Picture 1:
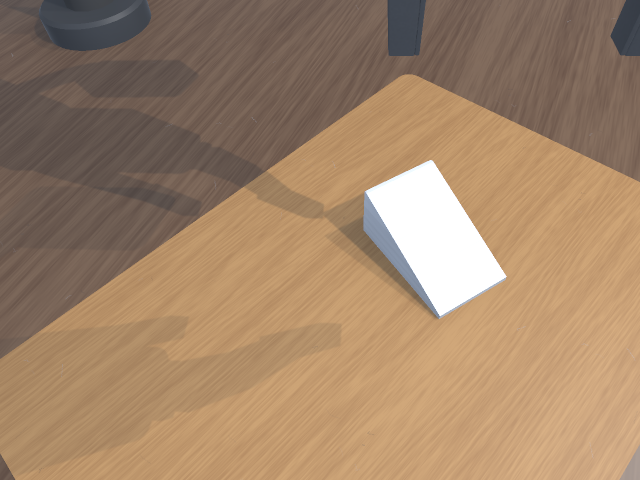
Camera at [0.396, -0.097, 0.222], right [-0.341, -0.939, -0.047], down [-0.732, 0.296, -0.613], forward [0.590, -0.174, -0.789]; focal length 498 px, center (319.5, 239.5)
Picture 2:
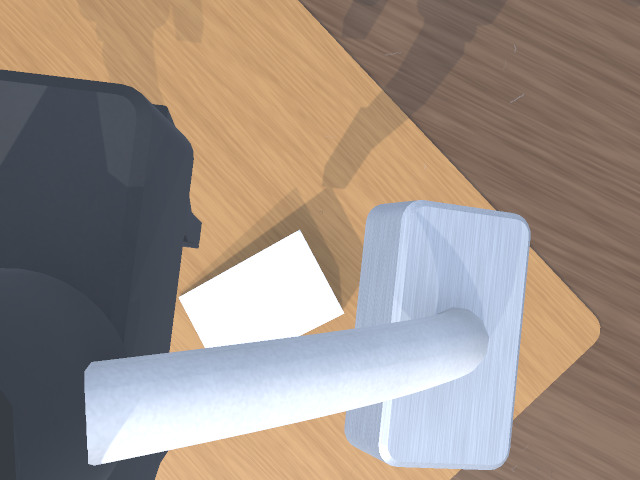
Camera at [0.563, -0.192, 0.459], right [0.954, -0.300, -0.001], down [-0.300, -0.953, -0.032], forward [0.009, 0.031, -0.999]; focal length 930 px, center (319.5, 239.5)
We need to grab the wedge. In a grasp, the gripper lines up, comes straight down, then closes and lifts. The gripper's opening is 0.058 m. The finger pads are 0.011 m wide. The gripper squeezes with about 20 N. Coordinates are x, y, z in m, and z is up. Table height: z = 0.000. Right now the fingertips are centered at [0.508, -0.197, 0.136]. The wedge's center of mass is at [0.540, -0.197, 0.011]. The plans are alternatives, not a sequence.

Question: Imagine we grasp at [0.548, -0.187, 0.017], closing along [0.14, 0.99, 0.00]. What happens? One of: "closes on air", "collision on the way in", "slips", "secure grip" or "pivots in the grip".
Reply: collision on the way in

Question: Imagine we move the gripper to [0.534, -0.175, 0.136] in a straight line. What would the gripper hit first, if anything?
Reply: Nothing

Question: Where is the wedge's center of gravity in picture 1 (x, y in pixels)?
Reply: [422, 229]
